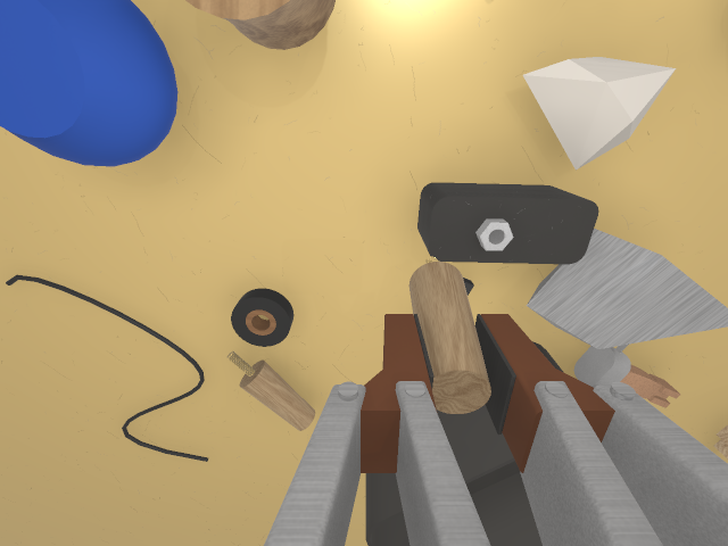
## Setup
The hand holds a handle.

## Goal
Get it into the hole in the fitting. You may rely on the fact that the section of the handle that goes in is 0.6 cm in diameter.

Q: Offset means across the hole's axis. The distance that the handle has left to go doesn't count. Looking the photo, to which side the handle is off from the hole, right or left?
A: Left
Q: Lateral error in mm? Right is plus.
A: -30.1 mm
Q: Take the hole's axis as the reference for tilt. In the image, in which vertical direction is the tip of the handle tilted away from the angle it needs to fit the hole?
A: Up
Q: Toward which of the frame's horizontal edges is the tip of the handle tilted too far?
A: Toward the top edge
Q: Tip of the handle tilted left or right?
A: Right
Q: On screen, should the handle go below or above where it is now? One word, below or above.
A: above
